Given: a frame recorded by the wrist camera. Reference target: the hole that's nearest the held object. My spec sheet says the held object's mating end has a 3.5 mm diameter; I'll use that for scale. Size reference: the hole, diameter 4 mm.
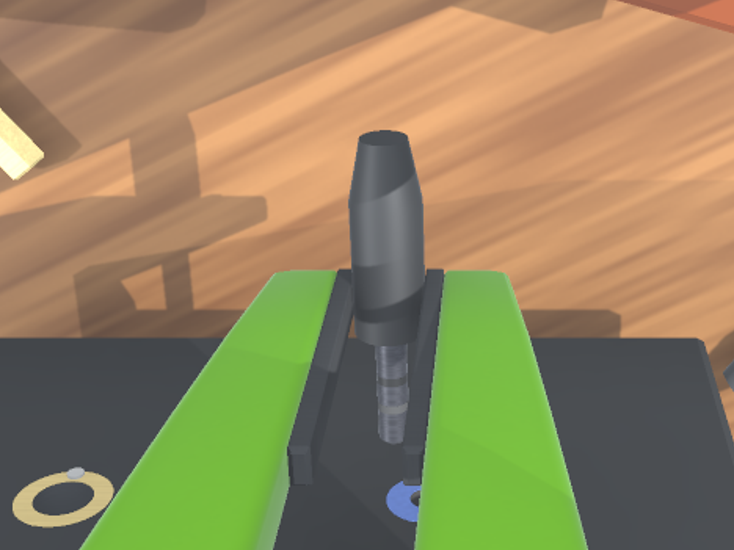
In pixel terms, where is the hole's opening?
(427, 498)
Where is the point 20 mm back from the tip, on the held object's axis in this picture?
(388, 280)
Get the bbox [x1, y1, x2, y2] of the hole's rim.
[410, 488, 444, 508]
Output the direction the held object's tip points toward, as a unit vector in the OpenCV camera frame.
[0.00, 0.92, 0.38]
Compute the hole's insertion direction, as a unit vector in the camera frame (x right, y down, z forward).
[0.00, 0.92, 0.38]
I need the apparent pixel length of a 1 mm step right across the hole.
8.7
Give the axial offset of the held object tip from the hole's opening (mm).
6.6
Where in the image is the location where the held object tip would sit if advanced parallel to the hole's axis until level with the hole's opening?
(396, 487)
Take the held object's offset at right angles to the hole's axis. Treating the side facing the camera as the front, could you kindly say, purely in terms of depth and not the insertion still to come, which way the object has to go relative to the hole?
Toward the front
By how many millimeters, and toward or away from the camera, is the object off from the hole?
2.6 mm away from the camera.
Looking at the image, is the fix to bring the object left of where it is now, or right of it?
The fix is to bring it right.
